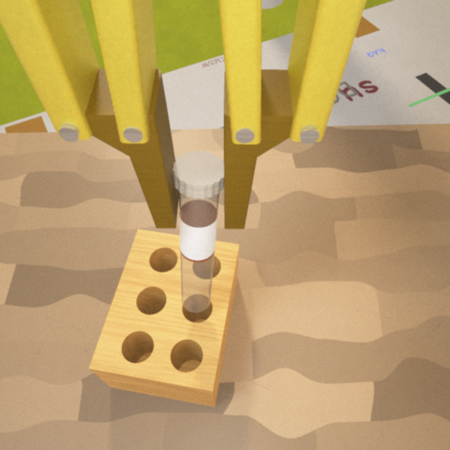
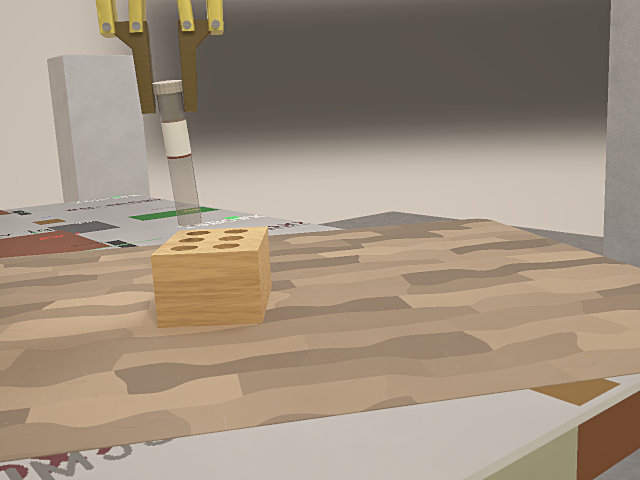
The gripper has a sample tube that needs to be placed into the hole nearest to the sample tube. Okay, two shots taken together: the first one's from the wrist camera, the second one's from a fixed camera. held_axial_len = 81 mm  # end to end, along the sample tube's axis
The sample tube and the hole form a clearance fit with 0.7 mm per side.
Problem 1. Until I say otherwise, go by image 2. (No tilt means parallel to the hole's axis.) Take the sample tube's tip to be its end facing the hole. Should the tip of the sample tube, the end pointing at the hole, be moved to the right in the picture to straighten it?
No
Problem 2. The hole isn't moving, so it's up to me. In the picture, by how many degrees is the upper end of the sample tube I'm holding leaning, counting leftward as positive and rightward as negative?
4°
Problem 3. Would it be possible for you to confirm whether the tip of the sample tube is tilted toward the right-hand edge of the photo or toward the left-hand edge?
It is tilted toward the right-hand edge.
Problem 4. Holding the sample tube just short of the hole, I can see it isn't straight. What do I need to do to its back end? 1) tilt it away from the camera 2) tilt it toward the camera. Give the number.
1
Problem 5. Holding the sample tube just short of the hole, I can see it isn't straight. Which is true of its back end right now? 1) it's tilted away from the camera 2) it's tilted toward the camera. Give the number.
2
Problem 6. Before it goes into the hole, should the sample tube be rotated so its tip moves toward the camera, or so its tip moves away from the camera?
It should be rotated so its tip moves toward the camera.
